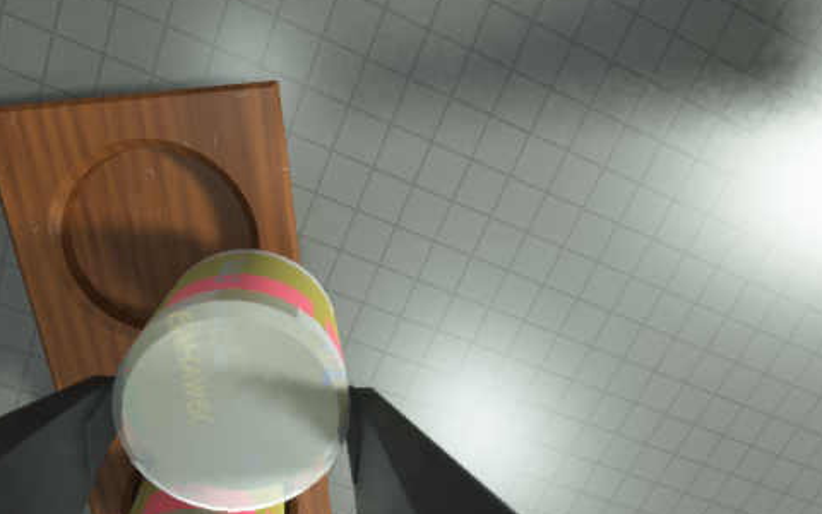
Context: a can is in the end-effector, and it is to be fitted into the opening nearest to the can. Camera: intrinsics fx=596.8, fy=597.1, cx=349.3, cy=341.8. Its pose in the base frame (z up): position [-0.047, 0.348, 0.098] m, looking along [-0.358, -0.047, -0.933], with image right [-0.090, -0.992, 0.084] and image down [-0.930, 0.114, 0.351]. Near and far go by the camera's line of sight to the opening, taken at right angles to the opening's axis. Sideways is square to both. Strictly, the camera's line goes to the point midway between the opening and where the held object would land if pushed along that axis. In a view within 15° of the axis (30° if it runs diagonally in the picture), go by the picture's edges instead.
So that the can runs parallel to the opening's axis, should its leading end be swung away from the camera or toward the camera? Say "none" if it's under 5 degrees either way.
none
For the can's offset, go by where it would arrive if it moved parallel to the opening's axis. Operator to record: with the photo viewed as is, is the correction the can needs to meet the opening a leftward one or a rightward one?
Leftward
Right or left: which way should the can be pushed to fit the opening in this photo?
It should be pushed to the left.
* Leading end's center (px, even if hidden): [251, 331]
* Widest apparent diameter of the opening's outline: 199 px
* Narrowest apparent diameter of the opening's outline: 180 px
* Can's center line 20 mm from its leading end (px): [243, 366]
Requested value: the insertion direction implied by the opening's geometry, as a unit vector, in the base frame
[0.00, 0.00, -1.00]
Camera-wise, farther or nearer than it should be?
Farther
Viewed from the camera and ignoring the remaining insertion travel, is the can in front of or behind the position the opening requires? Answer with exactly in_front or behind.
behind
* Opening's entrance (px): [155, 247]
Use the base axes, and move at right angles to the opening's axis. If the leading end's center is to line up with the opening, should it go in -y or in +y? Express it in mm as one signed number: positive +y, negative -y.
18.1
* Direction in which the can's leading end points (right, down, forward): [-0.08, -0.35, 0.93]
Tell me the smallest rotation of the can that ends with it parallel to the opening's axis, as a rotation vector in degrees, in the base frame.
[0, 0, 0]
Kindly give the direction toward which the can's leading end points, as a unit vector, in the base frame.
[0.00, 0.00, -1.00]
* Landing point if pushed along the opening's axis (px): [252, 322]
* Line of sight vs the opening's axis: 17 degrees
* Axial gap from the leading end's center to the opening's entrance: 6.2 mm
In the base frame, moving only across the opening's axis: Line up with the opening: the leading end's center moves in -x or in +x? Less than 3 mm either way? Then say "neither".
+x
